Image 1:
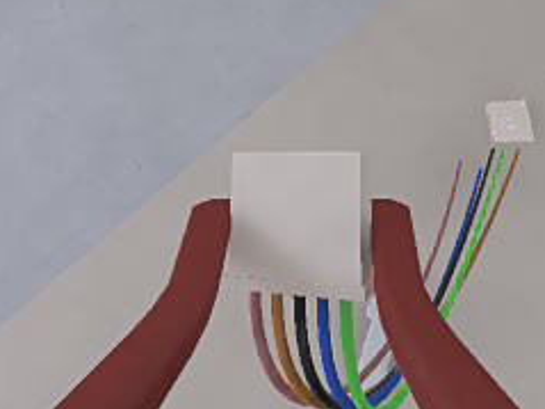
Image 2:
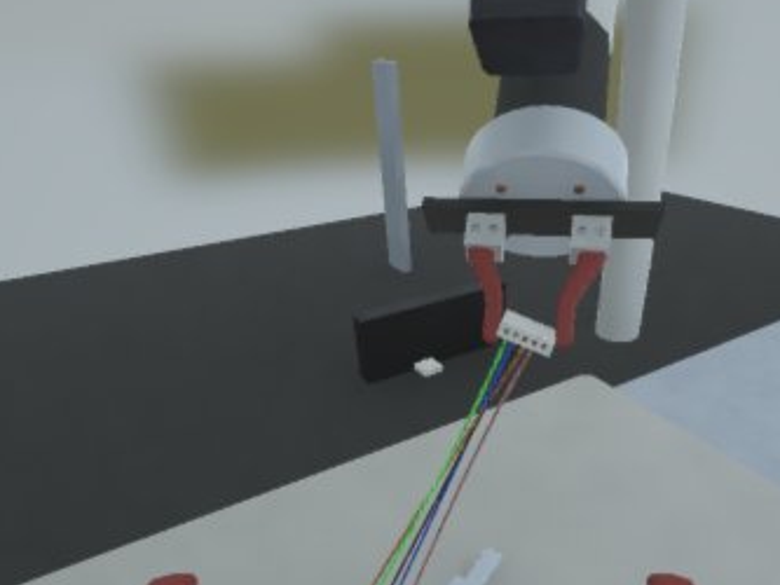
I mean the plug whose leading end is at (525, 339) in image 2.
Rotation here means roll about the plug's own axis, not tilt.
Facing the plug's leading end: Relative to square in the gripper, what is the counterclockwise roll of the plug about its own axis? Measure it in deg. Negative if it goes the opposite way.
-19.4
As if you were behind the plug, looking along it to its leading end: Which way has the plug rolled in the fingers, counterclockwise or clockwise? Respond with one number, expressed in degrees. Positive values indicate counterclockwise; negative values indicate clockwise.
19.4
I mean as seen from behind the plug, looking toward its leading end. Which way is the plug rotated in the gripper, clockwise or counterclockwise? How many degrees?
19.4 degrees counterclockwise
